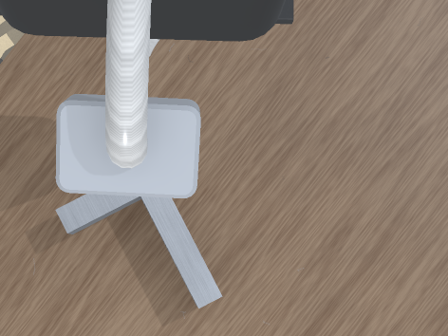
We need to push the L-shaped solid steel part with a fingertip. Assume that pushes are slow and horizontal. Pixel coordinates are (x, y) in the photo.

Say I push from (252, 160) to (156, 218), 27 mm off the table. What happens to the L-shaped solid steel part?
It slides along with almost no turn.
